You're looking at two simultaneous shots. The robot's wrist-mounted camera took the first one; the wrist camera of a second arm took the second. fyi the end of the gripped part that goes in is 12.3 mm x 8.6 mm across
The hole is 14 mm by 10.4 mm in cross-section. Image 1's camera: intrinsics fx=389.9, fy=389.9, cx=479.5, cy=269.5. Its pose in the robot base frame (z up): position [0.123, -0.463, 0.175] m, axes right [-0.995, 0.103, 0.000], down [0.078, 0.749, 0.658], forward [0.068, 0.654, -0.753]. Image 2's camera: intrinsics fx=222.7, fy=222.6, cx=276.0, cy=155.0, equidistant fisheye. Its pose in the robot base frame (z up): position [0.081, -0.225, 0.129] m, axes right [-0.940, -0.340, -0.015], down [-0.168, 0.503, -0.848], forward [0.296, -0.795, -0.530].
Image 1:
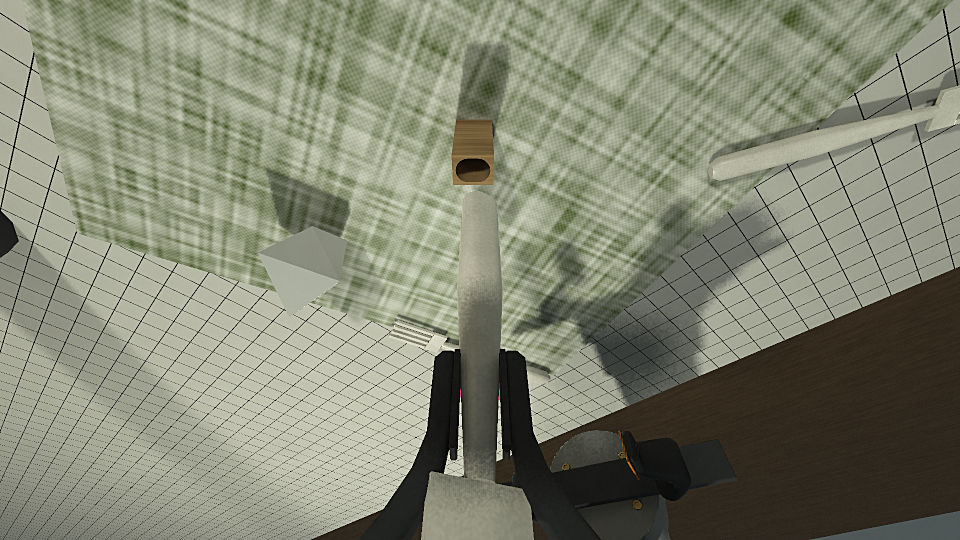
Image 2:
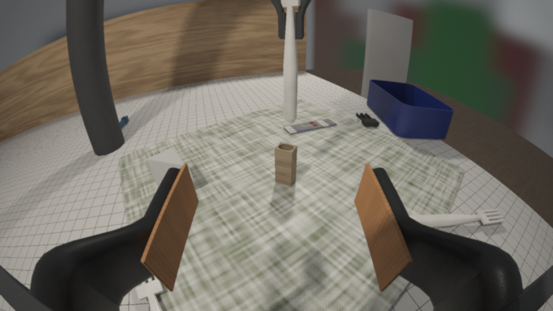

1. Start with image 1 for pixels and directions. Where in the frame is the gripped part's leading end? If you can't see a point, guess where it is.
[479, 198]
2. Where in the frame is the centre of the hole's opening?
[472, 170]
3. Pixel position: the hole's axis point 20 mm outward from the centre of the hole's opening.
[472, 196]
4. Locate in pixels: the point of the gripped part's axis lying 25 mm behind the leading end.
[479, 241]
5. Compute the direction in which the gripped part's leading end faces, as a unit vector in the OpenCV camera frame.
[0.00, -0.66, 0.75]
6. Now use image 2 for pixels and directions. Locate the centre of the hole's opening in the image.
[286, 147]
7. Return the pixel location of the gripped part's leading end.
[290, 121]
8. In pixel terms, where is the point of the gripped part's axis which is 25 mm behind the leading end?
[290, 93]
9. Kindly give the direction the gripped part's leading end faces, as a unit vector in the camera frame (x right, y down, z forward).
[0.02, 0.85, 0.53]
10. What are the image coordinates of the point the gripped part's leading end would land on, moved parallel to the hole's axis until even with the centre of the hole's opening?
[289, 146]
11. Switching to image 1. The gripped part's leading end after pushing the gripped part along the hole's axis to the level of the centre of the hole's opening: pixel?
[479, 166]
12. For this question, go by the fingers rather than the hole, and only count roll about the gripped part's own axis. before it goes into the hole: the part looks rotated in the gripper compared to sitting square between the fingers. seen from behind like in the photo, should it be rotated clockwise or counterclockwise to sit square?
counterclockwise
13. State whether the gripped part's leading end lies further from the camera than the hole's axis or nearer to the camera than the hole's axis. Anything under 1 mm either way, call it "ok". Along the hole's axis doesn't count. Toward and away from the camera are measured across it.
nearer
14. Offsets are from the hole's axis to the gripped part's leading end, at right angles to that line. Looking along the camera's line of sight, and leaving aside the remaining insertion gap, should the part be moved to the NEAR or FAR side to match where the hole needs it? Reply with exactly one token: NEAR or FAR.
FAR
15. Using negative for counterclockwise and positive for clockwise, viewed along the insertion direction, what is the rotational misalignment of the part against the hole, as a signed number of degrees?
+26°
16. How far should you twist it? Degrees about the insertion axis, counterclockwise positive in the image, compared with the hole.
+26
